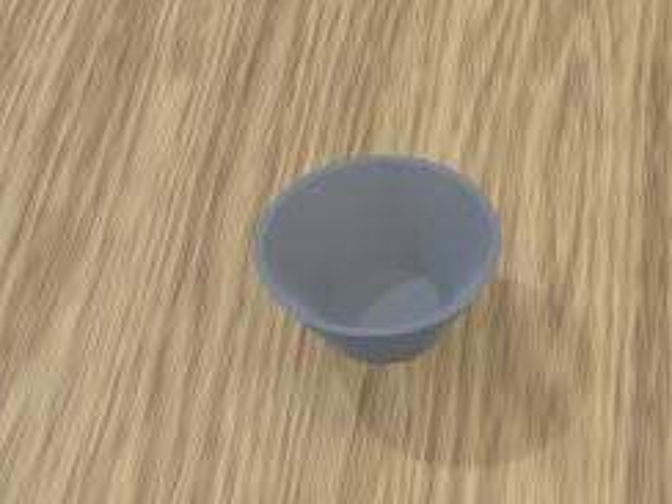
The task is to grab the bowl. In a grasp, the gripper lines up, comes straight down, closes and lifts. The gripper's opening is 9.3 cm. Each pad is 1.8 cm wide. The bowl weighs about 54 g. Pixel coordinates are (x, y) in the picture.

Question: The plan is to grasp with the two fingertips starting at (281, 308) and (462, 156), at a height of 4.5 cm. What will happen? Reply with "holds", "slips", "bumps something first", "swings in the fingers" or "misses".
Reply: misses
